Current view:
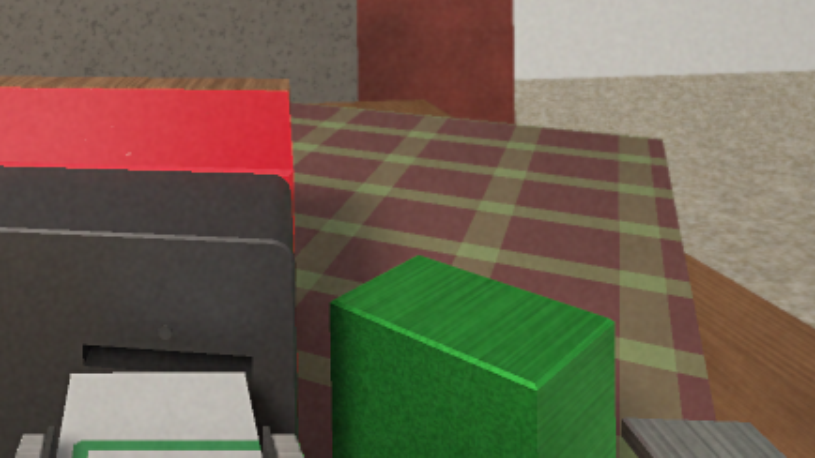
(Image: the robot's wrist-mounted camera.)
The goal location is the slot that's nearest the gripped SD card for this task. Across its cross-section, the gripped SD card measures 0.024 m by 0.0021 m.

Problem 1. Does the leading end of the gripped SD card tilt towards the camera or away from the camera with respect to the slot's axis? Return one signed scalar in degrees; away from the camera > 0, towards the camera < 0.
3
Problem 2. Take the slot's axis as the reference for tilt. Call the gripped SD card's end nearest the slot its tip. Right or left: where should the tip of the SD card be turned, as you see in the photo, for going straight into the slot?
right
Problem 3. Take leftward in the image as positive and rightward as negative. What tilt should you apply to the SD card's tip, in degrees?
-8°
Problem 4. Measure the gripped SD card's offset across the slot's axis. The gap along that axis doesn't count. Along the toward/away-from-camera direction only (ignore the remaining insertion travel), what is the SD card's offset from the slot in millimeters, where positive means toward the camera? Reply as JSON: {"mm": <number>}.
{"mm": 1.2}
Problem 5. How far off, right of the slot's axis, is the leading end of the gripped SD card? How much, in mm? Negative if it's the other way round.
-0.5
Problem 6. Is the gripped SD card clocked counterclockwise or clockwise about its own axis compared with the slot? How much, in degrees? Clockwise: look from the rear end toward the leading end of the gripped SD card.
1° clockwise
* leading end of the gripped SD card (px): (157, 379)
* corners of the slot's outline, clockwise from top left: (82, 344), (252, 356), (252, 378), (83, 366)
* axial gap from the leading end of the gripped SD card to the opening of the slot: 6.9 mm
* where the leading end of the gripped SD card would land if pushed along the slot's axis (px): (164, 352)
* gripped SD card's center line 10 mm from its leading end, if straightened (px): (146, 424)
